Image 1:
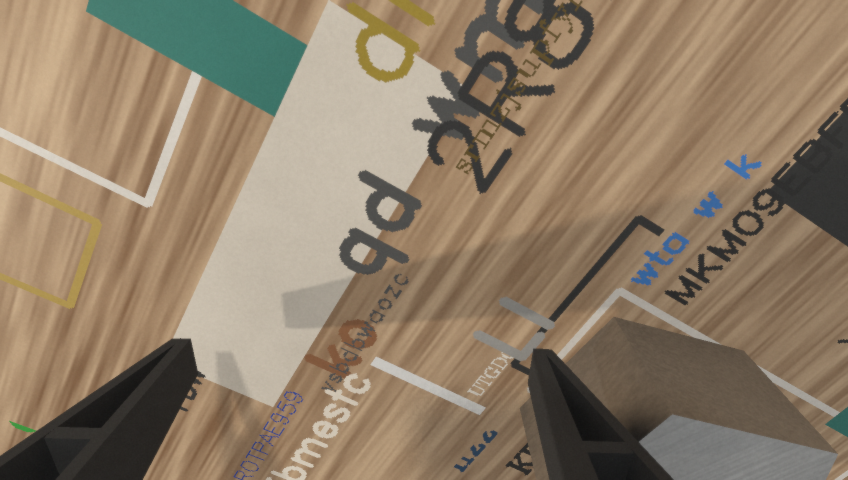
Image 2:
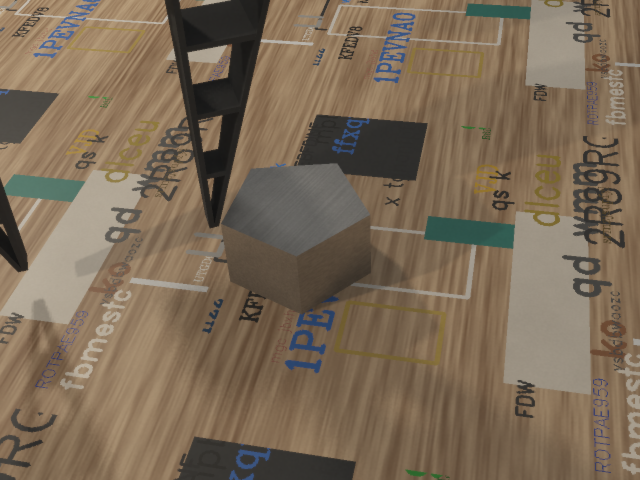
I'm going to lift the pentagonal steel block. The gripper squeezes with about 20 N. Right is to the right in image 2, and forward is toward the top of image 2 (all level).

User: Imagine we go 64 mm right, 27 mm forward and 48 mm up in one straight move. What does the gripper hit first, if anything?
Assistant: The pentagonal steel block
